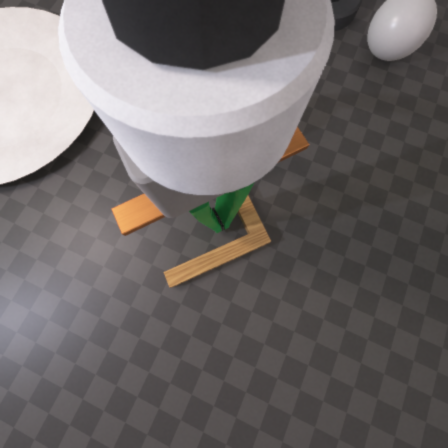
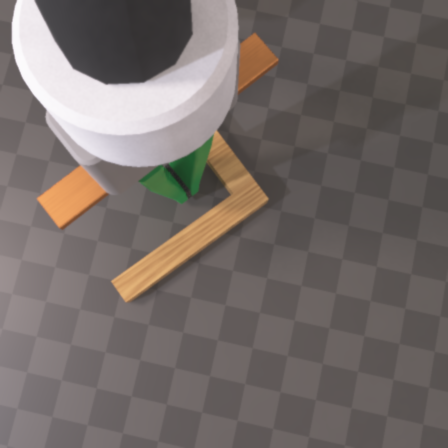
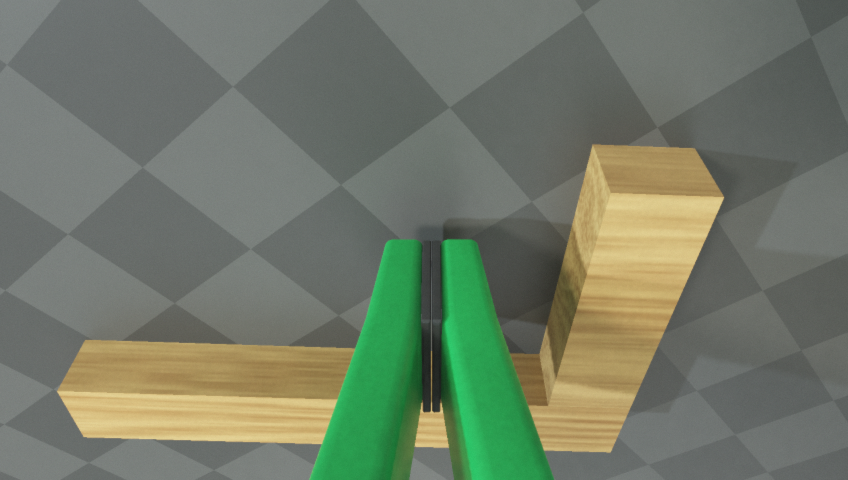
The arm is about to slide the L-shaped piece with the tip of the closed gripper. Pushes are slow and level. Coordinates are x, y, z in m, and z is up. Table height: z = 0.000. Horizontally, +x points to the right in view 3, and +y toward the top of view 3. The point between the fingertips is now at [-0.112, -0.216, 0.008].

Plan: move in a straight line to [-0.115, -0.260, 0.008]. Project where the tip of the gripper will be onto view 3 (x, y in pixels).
[417, 426]

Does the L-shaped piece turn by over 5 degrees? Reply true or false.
false

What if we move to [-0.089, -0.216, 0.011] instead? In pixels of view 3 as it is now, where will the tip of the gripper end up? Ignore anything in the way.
[569, 303]
